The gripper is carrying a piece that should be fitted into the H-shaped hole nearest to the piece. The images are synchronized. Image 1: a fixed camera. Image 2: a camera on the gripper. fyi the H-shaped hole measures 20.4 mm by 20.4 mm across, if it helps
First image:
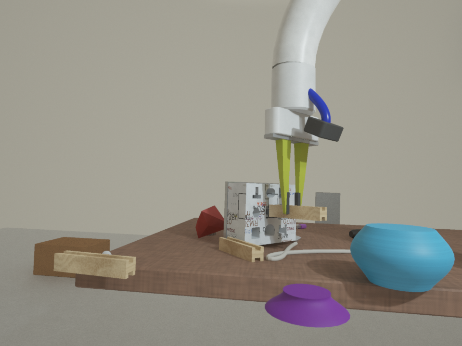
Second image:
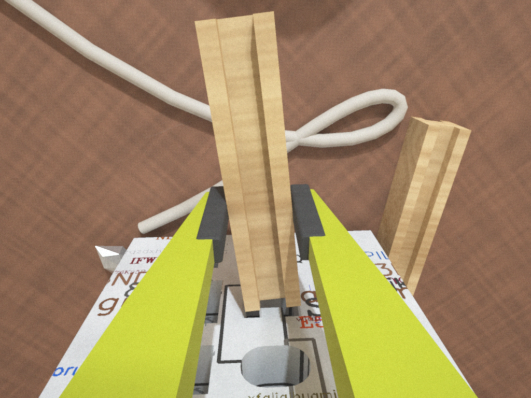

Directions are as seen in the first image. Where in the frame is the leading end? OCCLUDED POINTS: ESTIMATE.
(272, 210)

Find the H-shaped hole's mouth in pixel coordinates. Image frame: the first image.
(270, 212)

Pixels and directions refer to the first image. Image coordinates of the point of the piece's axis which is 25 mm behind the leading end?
(285, 211)

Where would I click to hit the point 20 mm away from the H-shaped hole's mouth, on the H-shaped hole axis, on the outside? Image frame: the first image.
(279, 213)

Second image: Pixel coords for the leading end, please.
(272, 290)

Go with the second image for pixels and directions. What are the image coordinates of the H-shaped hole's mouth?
(270, 298)

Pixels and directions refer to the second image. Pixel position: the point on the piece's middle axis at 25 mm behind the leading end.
(264, 233)

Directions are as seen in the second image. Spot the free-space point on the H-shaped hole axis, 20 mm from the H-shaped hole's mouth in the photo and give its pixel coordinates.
(269, 254)

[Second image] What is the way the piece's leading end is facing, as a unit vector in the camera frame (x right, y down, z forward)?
[0.11, 0.90, 0.41]

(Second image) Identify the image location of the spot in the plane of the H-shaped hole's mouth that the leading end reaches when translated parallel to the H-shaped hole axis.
(272, 303)

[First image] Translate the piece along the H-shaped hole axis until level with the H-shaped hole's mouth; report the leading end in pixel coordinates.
(270, 210)

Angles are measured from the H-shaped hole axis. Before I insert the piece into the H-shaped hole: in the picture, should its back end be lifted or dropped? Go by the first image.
Dropped

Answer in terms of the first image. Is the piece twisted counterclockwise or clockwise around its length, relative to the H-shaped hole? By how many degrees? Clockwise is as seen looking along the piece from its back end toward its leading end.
1° clockwise

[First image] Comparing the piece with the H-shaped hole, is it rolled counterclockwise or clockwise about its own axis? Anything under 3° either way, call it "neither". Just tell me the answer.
neither

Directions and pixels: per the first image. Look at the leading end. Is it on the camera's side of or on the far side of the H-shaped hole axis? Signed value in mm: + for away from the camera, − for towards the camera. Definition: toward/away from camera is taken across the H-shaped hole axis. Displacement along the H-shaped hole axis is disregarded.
-0.9

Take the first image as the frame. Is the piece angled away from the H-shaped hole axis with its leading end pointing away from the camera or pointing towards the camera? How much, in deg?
5° towards

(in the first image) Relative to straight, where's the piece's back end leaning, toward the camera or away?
It's leaning away from the camera.

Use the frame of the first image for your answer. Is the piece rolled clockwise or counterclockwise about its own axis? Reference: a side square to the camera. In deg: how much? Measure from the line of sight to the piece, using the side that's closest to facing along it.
Unclear from this view: somewhere between 8° clockwise and 21° counterclockwise. I'd look again from closer, or from another side.

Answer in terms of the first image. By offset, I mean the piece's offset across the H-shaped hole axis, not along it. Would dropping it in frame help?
Yes

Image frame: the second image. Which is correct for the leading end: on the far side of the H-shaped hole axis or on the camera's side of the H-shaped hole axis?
Camera's side

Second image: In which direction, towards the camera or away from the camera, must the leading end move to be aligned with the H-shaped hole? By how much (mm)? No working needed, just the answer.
3.6 mm away
